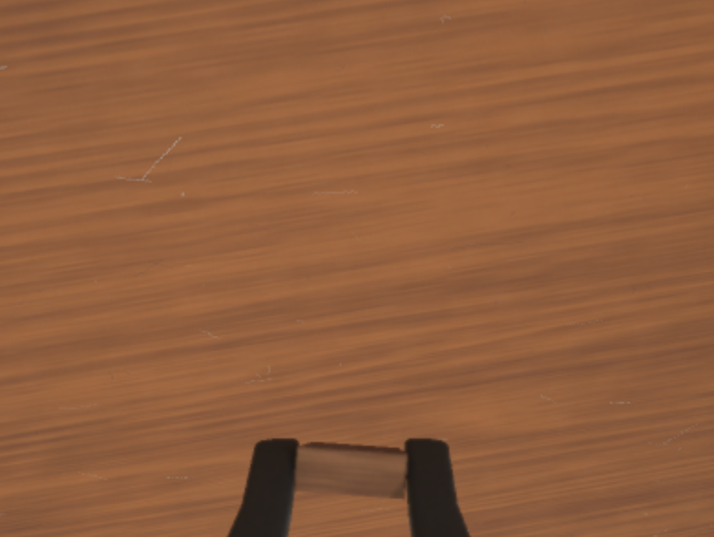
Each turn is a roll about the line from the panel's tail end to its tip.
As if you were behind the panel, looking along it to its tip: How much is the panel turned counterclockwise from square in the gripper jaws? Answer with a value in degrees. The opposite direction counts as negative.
-4.1
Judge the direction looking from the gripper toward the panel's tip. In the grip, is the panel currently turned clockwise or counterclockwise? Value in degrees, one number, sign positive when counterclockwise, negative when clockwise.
-4.1
